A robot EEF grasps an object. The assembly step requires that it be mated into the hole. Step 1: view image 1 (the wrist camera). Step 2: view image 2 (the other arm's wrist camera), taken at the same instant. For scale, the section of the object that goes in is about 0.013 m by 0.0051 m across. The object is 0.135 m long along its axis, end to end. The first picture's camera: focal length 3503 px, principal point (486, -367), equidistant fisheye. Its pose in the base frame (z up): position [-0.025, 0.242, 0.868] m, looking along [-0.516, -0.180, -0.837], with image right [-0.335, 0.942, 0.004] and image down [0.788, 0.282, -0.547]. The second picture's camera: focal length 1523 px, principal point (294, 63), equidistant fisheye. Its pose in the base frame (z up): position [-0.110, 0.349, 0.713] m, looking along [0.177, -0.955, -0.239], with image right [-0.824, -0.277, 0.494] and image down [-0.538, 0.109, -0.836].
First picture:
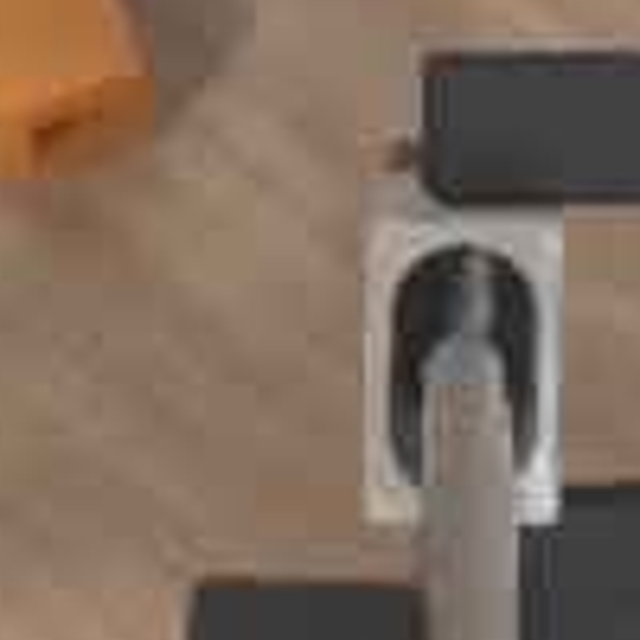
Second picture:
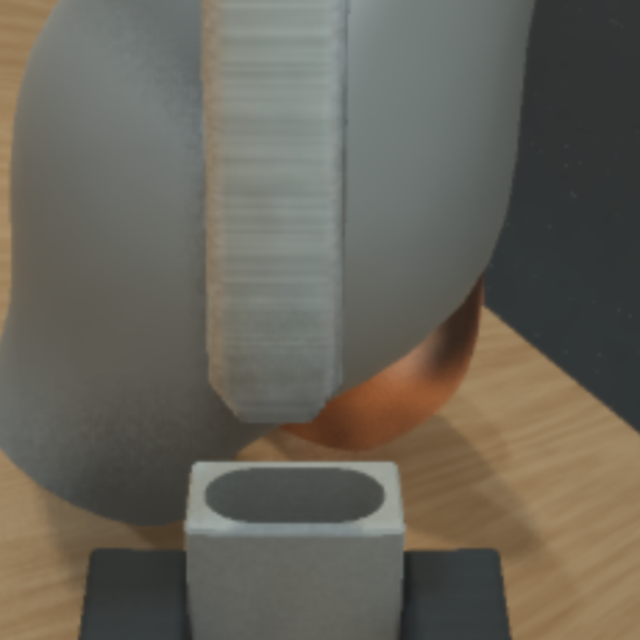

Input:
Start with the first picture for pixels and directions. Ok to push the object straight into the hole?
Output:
Yes. It's lined up and straight, so push it straight in.

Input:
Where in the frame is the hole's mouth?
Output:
(463, 374)

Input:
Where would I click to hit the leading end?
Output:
(463, 422)

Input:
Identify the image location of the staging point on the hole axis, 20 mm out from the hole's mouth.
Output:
(463, 421)

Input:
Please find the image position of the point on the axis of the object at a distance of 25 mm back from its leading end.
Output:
(465, 489)

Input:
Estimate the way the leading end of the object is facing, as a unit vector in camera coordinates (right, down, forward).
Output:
[-0.01, 0.06, 1.00]

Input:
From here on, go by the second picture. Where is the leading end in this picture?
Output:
(276, 415)

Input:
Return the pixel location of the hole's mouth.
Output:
(294, 494)

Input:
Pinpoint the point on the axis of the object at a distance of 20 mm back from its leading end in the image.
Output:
(275, 227)

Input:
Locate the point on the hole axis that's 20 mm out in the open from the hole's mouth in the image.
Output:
(294, 317)

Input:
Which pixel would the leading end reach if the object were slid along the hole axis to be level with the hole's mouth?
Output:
(276, 494)

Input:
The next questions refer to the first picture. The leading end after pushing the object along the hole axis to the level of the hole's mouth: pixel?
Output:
(463, 400)
